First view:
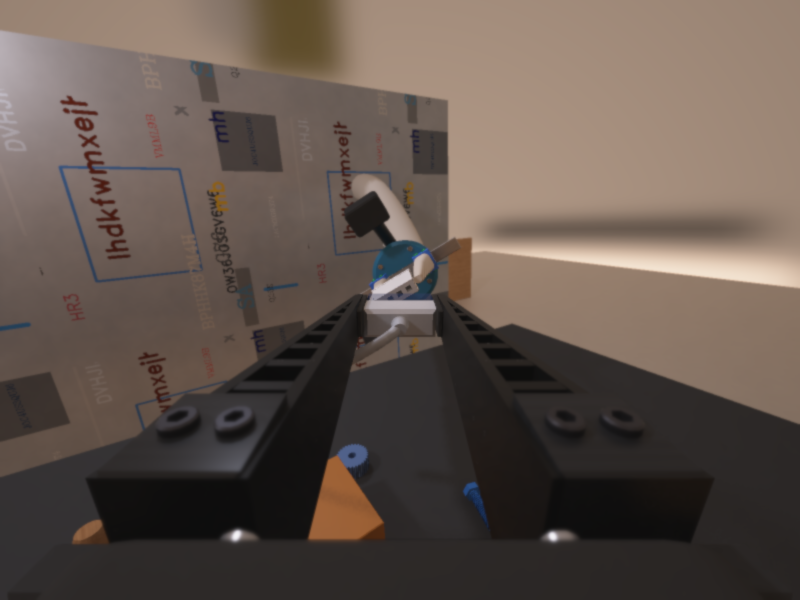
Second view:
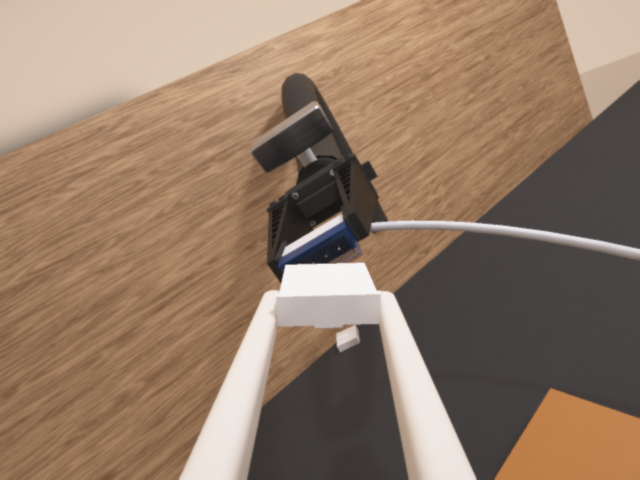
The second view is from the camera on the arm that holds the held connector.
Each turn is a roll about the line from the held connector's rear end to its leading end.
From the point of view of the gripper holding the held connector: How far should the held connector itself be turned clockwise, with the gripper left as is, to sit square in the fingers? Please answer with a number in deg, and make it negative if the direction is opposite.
1
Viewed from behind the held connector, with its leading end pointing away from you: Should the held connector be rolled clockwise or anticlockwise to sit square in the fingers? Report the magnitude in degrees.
1° clockwise
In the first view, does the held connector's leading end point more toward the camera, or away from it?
toward
